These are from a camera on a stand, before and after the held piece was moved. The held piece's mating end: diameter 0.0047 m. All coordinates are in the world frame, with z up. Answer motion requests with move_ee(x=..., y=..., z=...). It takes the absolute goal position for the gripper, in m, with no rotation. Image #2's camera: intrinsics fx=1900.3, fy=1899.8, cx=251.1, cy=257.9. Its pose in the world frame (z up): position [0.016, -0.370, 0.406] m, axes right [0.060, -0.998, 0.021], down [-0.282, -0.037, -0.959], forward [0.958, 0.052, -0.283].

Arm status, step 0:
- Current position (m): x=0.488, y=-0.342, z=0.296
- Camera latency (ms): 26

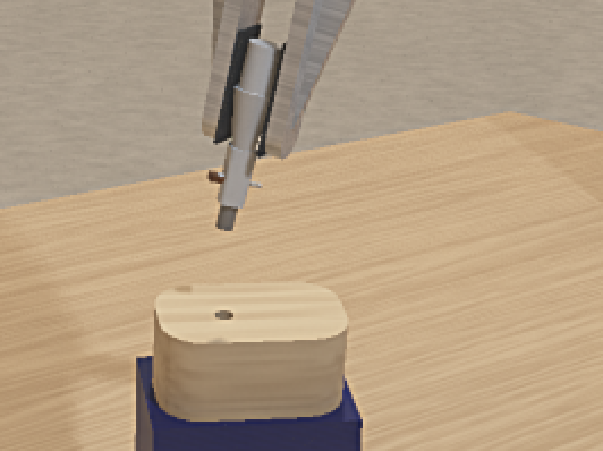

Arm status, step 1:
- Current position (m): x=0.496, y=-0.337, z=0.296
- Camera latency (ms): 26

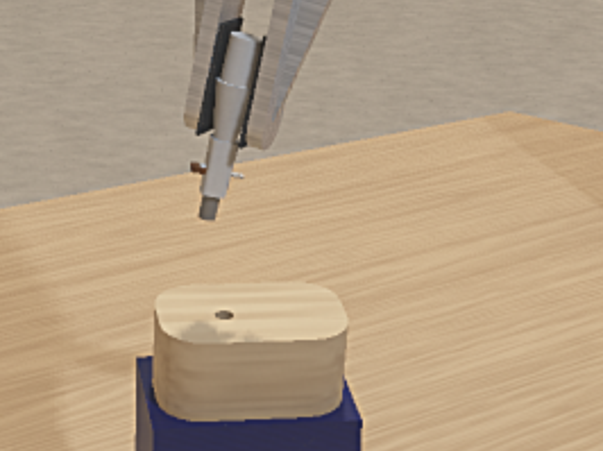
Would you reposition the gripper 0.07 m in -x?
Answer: move_ee(x=0.426, y=-0.337, z=0.296)
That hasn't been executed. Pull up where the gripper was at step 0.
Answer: x=0.488, y=-0.342, z=0.296
